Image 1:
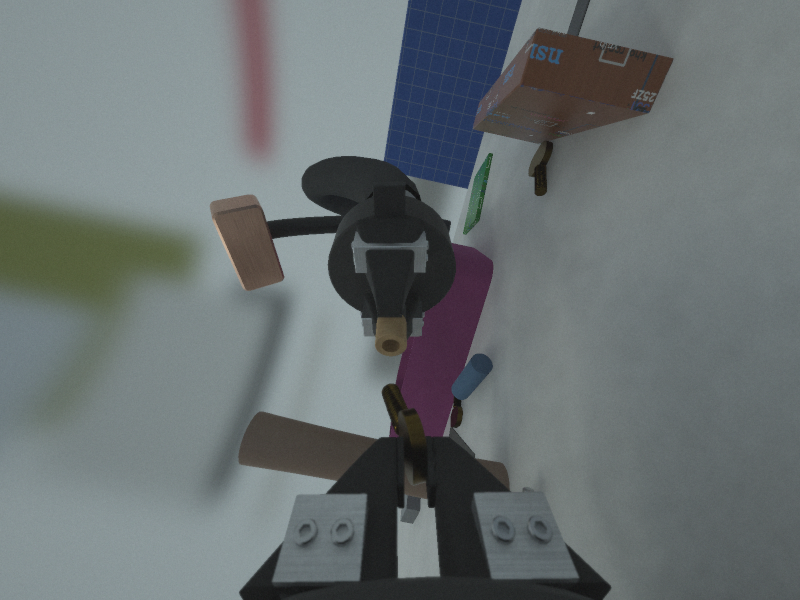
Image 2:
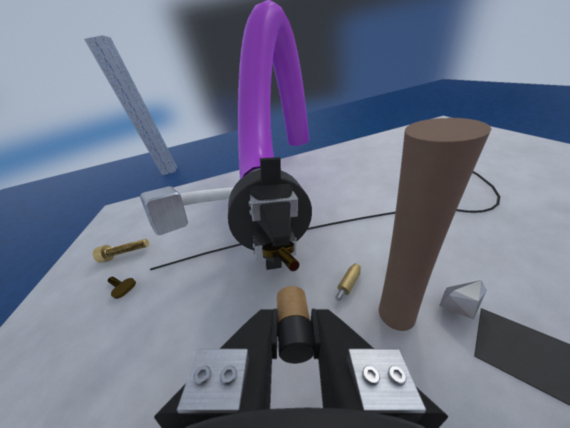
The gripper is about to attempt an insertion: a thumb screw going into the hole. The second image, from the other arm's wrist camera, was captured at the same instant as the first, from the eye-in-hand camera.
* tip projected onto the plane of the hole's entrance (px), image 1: [391, 351]
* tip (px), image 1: [390, 390]
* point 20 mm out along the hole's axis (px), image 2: [288, 269]
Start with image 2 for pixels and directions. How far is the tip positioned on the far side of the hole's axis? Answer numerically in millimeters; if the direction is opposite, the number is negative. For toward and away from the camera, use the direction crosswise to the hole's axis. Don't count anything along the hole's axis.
0.5
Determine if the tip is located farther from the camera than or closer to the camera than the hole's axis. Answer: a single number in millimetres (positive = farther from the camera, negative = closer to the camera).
0.5
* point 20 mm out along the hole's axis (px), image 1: [389, 379]
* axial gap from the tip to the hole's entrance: 22.9 mm
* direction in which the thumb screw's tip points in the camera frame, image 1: [-0.27, -0.32, 0.91]
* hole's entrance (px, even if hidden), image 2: [290, 295]
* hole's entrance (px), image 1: [390, 345]
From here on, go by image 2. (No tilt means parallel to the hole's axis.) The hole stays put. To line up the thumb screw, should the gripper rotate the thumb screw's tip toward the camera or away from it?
Rotate the tip 14° away from the camera.
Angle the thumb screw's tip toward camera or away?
away
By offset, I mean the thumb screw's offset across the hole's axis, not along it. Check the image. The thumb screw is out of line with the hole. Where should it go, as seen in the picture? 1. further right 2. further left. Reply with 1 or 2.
2
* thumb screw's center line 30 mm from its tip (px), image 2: [279, 249]
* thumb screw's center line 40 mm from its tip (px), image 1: [420, 466]
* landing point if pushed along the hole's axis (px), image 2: [298, 295]
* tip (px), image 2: [294, 266]
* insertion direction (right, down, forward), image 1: [0.00, -0.60, 0.80]
